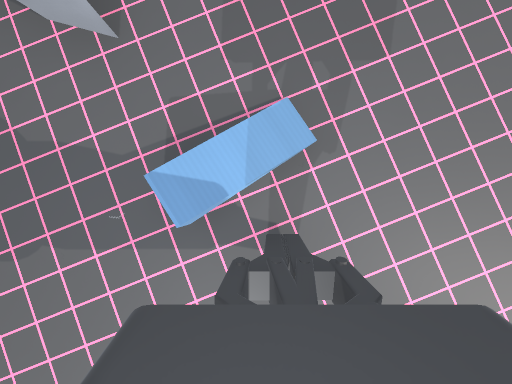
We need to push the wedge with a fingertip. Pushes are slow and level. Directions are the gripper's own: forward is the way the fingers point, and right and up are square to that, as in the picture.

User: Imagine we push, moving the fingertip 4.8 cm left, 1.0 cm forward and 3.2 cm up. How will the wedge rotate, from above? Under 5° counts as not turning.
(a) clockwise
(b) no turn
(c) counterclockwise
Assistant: a
